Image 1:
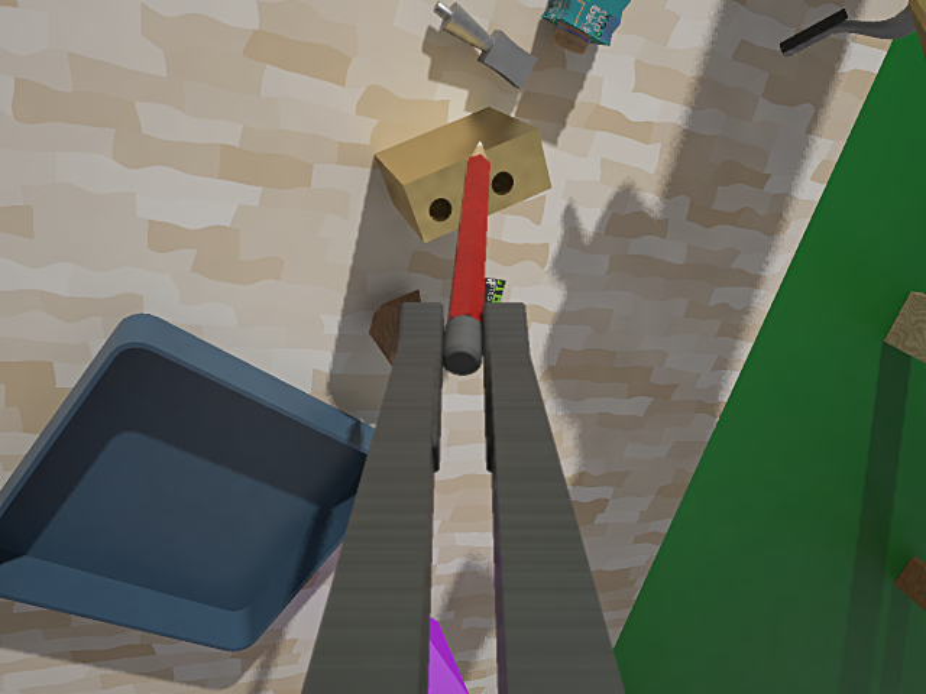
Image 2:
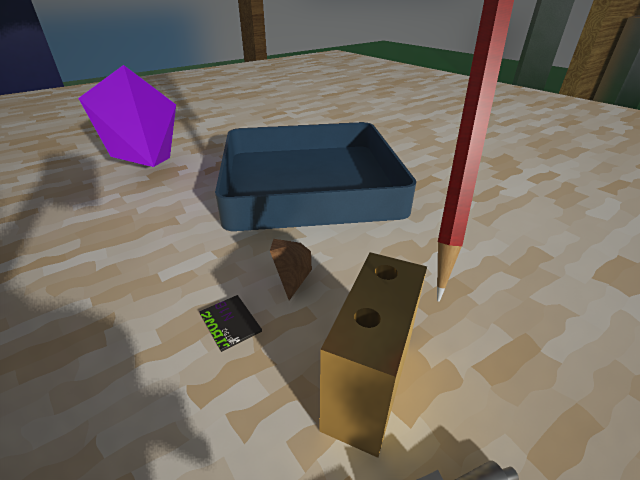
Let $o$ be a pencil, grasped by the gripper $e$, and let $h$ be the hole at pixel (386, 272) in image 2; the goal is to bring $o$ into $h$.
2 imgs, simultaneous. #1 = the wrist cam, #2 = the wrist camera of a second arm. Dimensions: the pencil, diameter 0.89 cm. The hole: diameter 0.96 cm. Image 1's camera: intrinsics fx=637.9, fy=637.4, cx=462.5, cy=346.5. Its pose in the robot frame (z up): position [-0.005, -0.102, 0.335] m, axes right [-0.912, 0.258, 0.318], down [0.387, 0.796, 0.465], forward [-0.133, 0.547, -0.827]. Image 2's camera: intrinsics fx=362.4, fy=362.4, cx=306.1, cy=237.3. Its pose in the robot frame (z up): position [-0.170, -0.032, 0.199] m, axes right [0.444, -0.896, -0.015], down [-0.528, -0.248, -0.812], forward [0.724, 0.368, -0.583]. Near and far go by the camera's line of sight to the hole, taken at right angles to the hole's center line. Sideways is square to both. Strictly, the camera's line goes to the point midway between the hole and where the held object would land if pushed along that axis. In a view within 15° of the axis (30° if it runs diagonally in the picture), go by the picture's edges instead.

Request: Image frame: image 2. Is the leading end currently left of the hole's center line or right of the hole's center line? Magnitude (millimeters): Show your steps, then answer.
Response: Leading end at (438, 301), hole at (386, 272)
Gap along the axis ≈ 10.6 mm
Pushed straight in, it lands at (432, 321)
Its miss has a component of 54.8 px right
Scale that way ≈ 2.67 px/mm
Offset = 54.8 / 2.67 = 20.5 mm
So: Right, 20.5 mm

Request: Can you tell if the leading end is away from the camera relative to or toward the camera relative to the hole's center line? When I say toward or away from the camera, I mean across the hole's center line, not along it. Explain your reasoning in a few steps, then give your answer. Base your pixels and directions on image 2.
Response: Image 2: leading end at (438, 301), hole at (386, 272)
Image 1: leading end at (479, 143), hole at (440, 209)
Let g be the gap along the axis, d the offset away from image 2's camera, and s the offset to the right in image 2
s ≈ 20.5 mm
In image 2 it looks -6.9 mm out along the axis: 0.76 g + 0.64 d - 0.06 s = -6.9
In image 1 it looks -27.5 mm across the axis (down is positive): 0.94 d - 0.35 s = -27.5
Solving: g = 10.7 mm, d = -21.6 mm
So: Toward

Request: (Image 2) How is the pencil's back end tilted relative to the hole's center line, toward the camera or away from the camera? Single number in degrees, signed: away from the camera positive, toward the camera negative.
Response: 24
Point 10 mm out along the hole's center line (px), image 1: (448, 217)
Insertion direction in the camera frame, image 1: [-0.32, -0.46, 0.83]
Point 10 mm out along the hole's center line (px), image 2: (389, 253)
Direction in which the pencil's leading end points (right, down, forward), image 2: [-0.11, 0.97, 0.23]
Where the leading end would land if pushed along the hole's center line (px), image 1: (470, 137)
